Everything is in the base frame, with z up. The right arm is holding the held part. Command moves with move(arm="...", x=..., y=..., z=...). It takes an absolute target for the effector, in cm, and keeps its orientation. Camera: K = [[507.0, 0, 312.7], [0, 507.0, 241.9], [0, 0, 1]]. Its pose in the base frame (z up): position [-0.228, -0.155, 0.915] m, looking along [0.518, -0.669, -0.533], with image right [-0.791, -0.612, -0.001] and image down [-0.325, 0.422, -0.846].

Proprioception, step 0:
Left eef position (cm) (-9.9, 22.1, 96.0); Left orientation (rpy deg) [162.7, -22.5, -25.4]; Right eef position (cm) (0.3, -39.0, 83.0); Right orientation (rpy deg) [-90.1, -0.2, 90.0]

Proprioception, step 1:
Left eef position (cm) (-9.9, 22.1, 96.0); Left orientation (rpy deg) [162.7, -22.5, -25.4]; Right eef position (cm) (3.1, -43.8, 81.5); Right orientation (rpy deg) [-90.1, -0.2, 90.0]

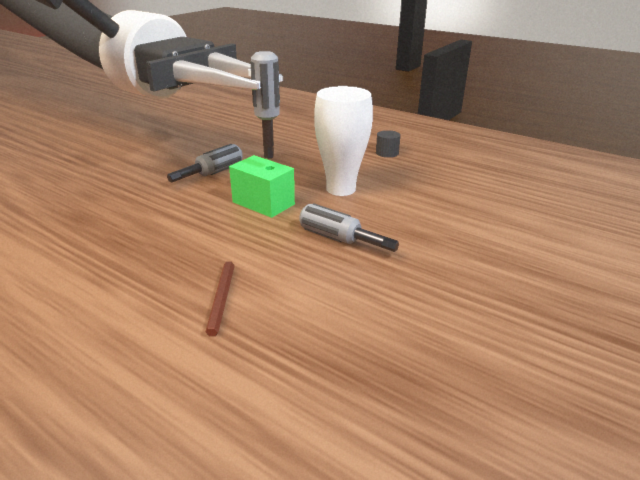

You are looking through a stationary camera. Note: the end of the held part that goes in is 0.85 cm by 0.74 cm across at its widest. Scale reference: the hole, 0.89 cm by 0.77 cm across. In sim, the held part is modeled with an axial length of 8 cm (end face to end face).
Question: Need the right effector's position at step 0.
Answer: (0.3, -39.0, 83.0)
